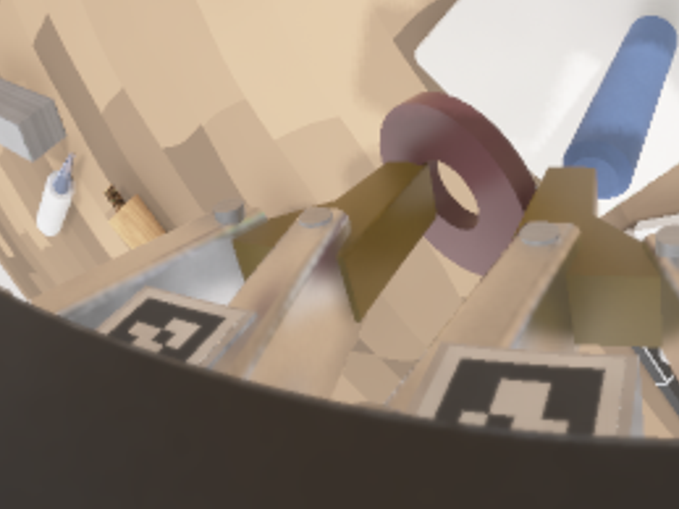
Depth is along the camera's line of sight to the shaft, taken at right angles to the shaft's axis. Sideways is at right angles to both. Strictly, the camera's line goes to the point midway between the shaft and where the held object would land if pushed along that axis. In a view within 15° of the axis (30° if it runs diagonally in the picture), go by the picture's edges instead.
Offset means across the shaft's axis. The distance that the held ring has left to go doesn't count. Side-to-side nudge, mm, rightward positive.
18 mm

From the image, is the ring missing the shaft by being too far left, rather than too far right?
Yes

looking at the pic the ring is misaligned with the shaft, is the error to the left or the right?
to the left

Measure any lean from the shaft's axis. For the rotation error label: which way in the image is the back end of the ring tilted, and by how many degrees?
Left, 16.1°

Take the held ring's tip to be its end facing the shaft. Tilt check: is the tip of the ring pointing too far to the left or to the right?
right
